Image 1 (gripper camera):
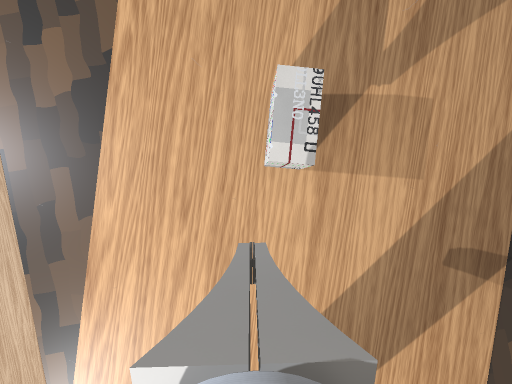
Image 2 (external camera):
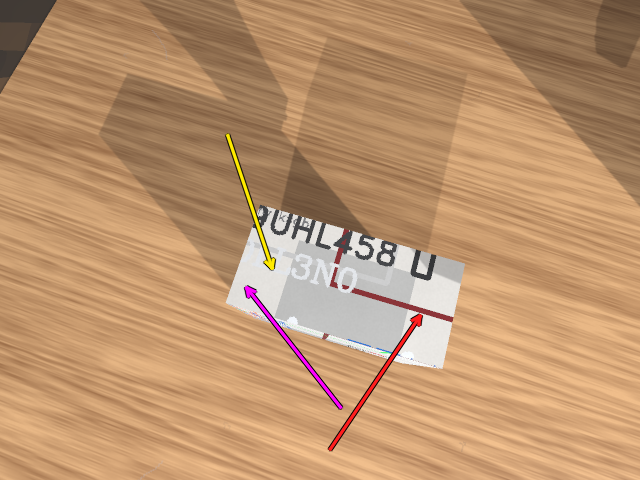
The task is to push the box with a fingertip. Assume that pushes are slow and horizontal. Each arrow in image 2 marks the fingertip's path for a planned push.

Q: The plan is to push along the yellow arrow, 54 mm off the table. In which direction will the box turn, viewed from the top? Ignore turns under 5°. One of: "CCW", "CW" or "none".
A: CCW
